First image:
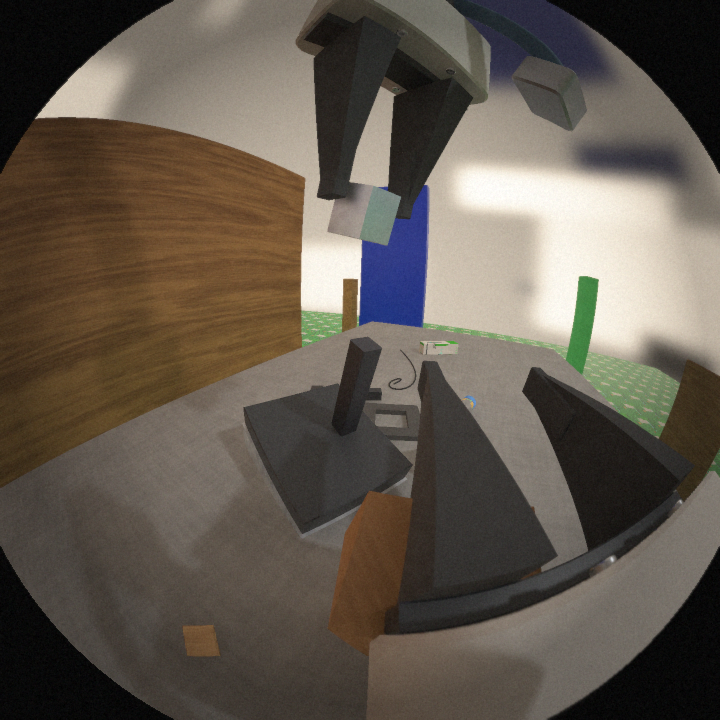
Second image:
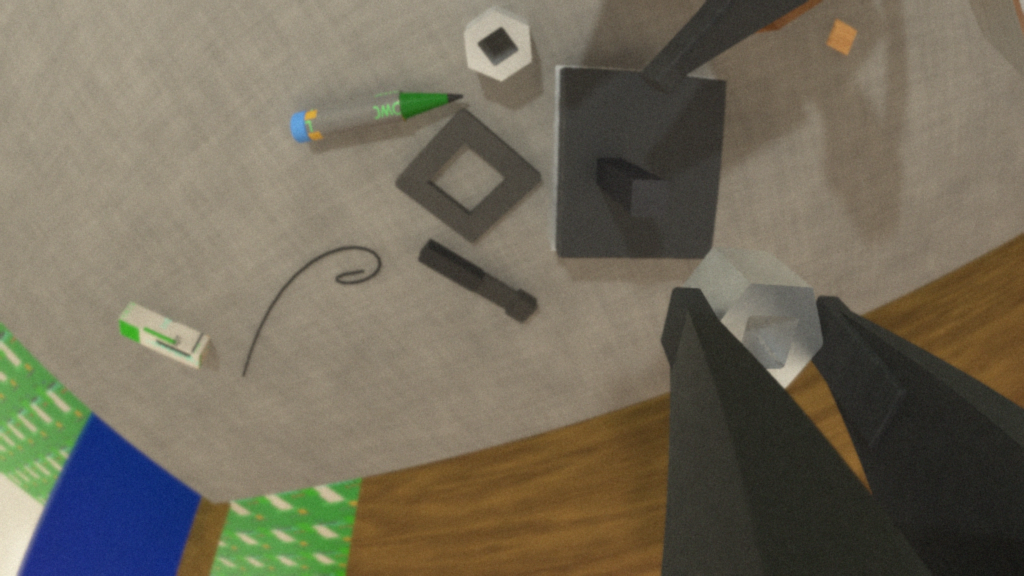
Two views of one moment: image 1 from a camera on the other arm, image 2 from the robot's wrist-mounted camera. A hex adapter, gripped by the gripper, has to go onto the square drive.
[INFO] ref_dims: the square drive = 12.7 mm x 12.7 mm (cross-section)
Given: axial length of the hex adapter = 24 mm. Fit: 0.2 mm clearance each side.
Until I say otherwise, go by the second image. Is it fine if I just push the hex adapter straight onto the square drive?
Not yet. Swing the hex adapter's rear end 3° right, pivoting on its leading end. Twist it 2° counterclockwise, as seen from its rear end. Move the hex adapter 8.9 mm left and 15.5 mm toward the top of the picture. Then slide it straight on.
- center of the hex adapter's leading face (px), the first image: (356, 237)
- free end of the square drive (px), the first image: (366, 343)
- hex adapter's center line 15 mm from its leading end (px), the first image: (364, 207)
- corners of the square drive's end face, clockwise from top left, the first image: (349, 339), (368, 336), (383, 348), (364, 352)
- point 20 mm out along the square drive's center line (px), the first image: (375, 308)
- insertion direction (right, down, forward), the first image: [-0.22, 0.82, 0.52]
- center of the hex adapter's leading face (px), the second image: (730, 298)
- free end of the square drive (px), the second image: (649, 198)
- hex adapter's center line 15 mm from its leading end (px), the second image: (752, 325)
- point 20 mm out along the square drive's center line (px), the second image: (668, 211)
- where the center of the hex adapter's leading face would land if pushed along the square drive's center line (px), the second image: (670, 243)
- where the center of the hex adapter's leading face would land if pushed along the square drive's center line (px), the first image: (336, 331)
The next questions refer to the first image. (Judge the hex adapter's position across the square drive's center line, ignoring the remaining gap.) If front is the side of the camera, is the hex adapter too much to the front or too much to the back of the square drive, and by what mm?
Too much to the back, 5.8 mm.
